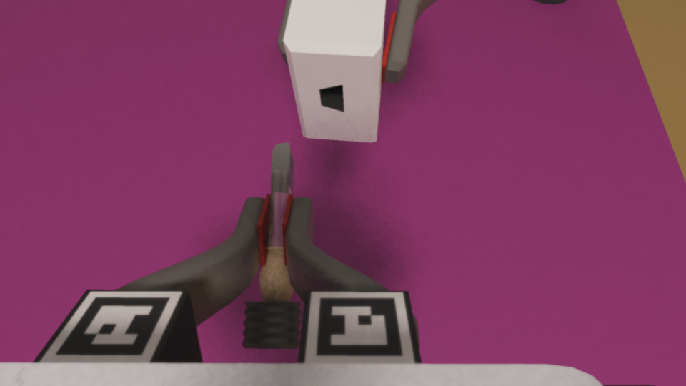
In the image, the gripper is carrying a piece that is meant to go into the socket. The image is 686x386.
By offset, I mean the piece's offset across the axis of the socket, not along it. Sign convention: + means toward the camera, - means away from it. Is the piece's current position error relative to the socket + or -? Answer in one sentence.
The error is -.
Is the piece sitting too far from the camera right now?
Yes
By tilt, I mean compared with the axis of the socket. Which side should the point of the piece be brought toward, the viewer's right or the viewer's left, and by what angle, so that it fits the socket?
The viewer's right, 7°
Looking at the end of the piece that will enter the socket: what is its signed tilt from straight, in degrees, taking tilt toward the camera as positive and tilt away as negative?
7°
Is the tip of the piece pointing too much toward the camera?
Yes
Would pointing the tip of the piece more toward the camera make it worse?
Yes
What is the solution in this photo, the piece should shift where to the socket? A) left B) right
B
